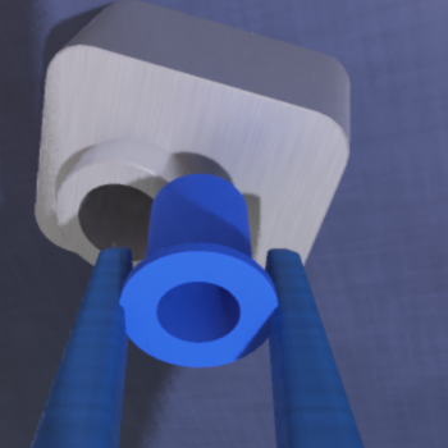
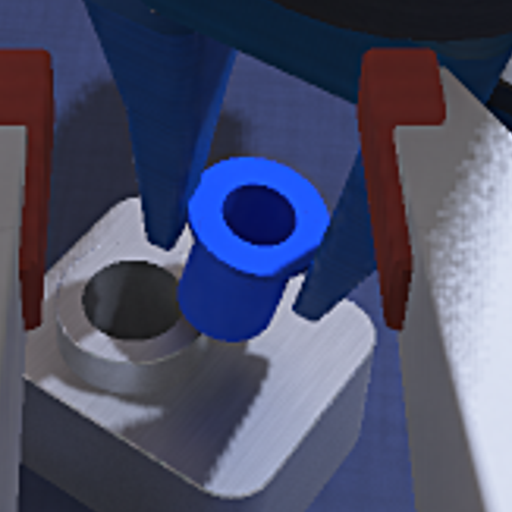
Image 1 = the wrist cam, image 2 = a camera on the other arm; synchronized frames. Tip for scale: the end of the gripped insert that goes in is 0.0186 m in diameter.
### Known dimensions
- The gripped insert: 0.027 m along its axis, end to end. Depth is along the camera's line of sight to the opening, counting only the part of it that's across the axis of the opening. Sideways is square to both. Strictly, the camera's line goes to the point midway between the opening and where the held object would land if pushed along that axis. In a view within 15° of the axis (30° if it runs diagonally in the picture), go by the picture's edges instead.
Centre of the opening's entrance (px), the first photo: (122, 223)
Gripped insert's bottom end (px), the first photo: (199, 214)
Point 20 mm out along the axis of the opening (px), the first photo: (90, 287)
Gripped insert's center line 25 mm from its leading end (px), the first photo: (198, 305)
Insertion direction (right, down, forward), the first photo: [0.21, -0.55, 0.81]
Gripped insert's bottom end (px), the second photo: (226, 298)
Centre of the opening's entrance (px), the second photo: (133, 299)
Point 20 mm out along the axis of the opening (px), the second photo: (133, 229)
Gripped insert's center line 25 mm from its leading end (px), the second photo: (257, 220)
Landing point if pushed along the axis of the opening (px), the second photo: (225, 305)
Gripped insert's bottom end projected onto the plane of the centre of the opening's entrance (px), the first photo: (201, 209)
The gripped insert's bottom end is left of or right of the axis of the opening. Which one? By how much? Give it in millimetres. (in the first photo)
Right, 13.1 mm
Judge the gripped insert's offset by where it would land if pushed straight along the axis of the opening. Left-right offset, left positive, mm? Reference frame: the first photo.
-13.1 mm
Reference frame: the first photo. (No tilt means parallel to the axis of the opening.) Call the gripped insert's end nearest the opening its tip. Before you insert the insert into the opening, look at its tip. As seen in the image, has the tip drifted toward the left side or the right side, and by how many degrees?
The left side, 11 degrees
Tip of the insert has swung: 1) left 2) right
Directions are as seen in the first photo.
1
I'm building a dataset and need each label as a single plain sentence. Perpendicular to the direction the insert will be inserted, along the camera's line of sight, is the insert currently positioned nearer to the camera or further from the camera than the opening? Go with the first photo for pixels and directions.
It is positioned nearer to the camera.
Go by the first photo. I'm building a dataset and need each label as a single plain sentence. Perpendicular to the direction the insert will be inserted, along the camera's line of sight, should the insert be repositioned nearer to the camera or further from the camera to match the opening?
It should be repositioned further from the camera.
